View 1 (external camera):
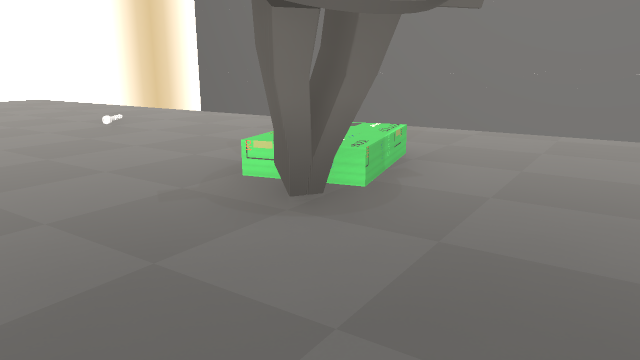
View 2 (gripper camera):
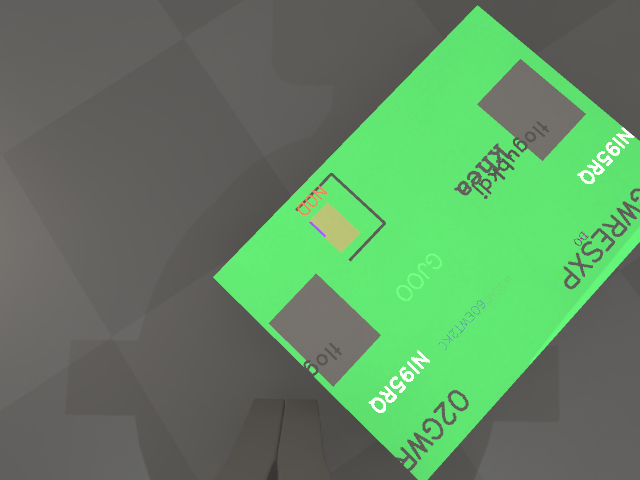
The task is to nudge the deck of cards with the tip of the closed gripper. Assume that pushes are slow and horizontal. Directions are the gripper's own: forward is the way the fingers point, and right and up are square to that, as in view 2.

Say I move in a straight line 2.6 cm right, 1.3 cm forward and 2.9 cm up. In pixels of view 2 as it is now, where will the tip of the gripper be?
[401, 303]

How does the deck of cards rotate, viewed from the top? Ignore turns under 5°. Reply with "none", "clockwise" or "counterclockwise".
none
